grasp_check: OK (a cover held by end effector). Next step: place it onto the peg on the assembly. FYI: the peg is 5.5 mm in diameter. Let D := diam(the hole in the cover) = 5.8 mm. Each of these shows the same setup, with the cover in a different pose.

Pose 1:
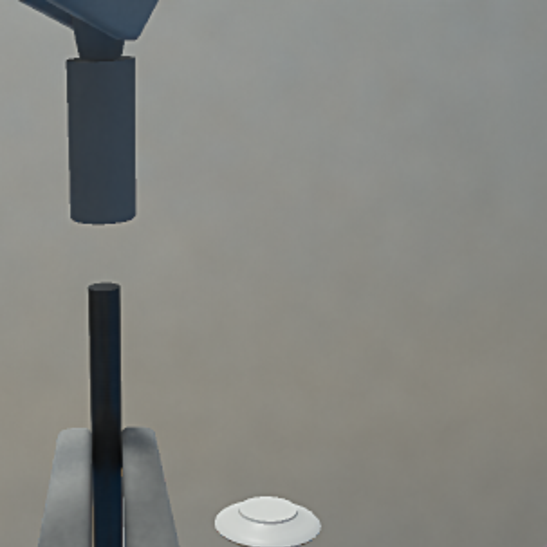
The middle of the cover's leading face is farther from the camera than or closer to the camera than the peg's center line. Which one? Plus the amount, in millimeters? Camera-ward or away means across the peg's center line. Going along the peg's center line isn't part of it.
0.0 mm
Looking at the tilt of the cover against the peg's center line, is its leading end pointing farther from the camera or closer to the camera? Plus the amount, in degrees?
0.0°
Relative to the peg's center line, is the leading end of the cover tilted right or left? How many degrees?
0.0°
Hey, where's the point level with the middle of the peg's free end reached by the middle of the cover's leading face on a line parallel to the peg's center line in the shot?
(104, 286)

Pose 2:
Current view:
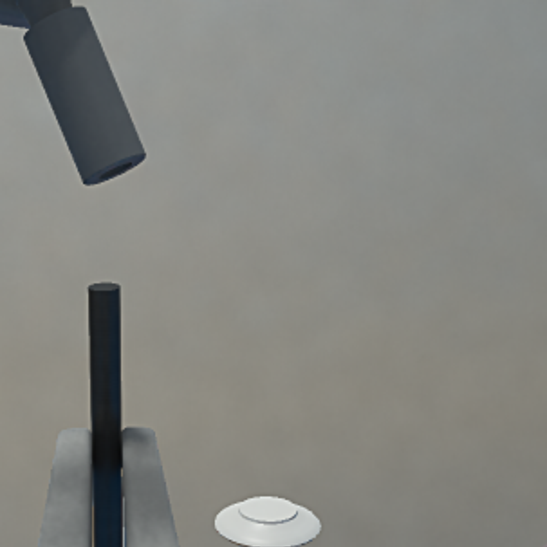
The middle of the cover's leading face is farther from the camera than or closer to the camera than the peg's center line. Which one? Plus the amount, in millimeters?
Closer, 4.6 mm
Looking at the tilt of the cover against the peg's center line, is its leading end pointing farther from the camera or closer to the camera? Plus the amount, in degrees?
Closer, 19.8°
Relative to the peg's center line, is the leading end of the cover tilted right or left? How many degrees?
Right, 22.0°
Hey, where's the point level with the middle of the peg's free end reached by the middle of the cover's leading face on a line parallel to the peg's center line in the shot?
(116, 293)

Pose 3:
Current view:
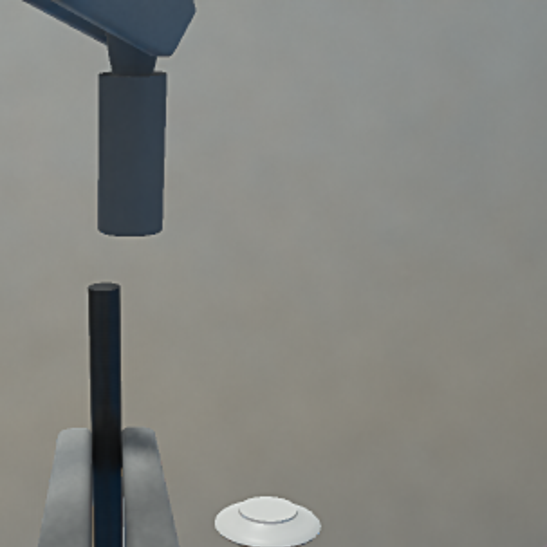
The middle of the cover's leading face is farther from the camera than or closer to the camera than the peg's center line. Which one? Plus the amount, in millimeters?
Farther, 1.6 mm
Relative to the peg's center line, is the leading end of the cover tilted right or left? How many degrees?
Left, 1.4°
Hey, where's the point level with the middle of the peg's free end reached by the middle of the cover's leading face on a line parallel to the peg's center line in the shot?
(130, 283)

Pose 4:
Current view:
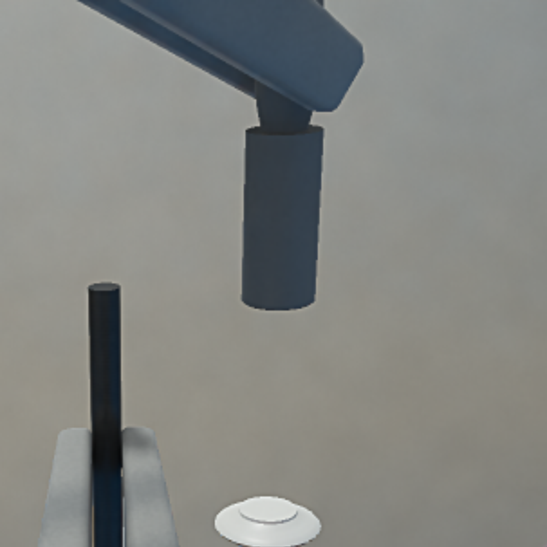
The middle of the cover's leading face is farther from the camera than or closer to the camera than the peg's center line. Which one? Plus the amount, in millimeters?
Closer, 21.3 mm
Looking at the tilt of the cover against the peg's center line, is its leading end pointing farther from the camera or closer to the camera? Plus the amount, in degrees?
Farther, 0.6°
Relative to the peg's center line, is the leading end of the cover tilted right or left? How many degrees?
Right, 0.5°
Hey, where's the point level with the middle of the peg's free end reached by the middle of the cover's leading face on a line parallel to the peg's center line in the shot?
(277, 320)

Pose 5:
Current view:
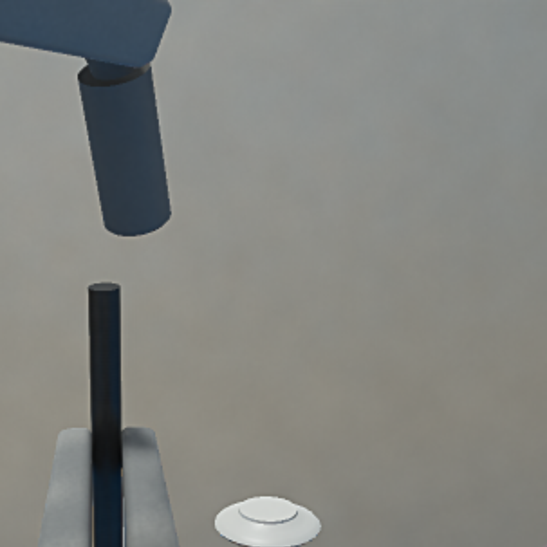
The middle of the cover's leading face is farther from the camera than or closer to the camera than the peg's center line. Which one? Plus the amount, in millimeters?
Closer, 6.2 mm
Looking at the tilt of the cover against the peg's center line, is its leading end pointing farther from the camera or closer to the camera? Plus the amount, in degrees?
Farther, 17.8°
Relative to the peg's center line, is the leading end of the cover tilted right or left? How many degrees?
Right, 8.2°
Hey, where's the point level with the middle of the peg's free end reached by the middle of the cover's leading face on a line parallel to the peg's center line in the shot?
(137, 295)

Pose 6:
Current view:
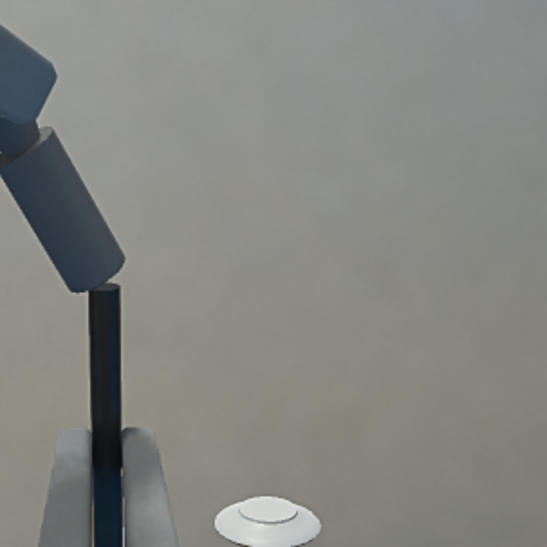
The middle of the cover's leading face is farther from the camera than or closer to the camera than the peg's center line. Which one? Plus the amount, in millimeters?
Closer, 1.8 mm
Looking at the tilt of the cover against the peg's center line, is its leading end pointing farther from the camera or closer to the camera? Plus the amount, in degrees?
Farther, 9.7°
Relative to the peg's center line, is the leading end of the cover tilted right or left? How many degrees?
Right, 27.5°
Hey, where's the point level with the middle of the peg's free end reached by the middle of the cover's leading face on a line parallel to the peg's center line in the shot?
(97, 289)
